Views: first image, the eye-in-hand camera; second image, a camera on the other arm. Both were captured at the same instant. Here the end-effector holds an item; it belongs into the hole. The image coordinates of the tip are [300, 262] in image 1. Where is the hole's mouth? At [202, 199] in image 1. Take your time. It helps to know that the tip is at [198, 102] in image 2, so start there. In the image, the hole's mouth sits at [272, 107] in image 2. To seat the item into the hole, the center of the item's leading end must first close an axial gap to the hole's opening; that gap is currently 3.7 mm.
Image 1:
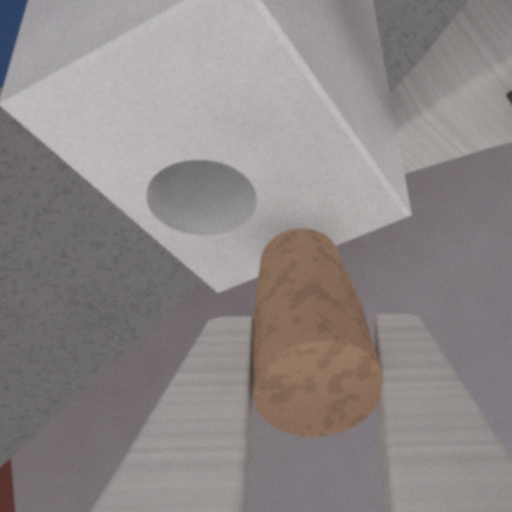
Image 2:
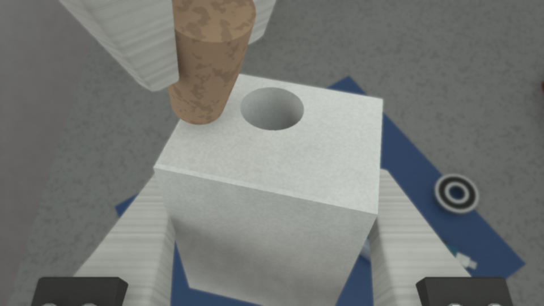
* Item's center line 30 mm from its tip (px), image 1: [319, 391]
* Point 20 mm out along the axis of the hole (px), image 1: [197, 307]
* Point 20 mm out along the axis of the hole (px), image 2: [276, 39]
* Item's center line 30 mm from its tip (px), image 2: [208, 5]
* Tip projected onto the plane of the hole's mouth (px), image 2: [199, 113]
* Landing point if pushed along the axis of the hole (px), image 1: [298, 244]
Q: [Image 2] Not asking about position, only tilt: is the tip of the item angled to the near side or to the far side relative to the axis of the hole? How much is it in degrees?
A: Far side, 14°
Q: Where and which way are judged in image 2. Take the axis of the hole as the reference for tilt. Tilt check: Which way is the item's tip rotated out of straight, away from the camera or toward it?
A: The tip is rotated 14° away from the camera.
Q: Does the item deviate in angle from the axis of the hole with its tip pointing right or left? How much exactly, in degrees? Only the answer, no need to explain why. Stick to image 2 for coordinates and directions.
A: Left, 10°
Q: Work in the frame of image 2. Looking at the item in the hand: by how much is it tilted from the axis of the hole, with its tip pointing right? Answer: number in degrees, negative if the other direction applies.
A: -10
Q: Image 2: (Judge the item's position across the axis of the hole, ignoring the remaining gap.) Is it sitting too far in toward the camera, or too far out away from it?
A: Too far in toward the camera
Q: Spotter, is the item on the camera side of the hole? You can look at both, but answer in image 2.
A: Yes
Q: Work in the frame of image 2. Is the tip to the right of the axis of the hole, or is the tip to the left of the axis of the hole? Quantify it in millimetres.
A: Left, 18.4 mm
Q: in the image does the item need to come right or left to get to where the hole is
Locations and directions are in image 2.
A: right
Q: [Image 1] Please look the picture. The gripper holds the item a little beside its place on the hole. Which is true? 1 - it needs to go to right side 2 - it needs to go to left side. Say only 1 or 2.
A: 2
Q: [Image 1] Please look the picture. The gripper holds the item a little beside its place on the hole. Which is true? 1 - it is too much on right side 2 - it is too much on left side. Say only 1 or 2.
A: 1
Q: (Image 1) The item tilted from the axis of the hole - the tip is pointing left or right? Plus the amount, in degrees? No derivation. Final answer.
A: Left, 2°
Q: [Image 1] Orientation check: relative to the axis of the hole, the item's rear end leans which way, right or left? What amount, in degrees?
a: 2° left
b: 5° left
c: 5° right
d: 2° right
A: d
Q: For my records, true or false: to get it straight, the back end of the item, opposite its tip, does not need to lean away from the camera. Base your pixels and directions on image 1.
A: False
